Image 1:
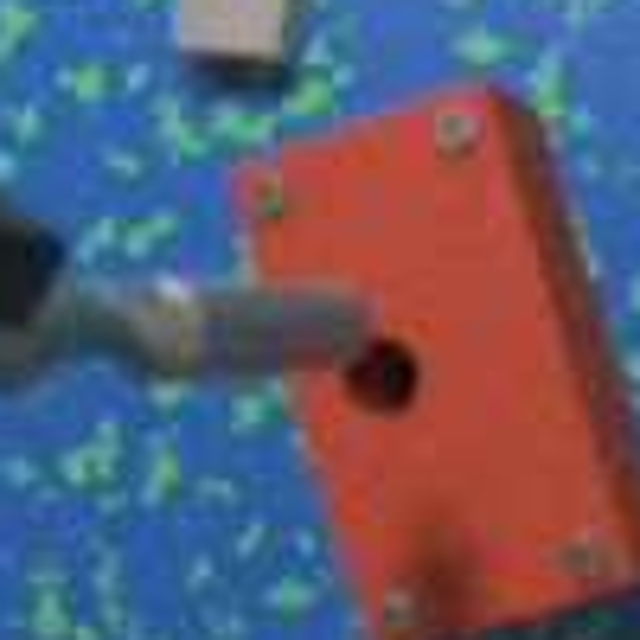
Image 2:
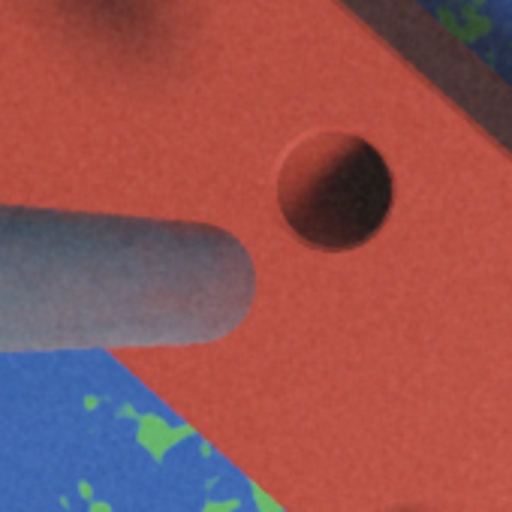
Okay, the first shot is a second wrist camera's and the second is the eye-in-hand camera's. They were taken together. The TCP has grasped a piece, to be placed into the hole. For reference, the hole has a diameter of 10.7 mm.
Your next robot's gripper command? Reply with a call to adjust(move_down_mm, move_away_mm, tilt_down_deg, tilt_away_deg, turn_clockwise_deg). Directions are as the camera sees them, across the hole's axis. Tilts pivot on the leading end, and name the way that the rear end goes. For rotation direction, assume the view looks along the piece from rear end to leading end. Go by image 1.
adjust(6.8, 4.9, 0, -2, 0)
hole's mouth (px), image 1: (379, 379)
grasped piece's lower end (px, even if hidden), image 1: (337, 326)
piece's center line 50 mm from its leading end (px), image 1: (131, 332)
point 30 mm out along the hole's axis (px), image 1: (301, 389)
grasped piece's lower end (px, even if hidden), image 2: (199, 283)
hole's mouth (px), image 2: (332, 188)
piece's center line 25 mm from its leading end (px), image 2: (57, 279)
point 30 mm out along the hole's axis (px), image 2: (196, 176)
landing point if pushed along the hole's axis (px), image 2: (331, 280)
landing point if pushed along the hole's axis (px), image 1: (410, 324)

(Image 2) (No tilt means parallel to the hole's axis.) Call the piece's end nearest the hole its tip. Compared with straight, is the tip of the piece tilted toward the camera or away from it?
The tip is tilted 2° away from the camera.

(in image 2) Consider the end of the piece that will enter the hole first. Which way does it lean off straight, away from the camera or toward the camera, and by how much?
Away from the camera, 2°
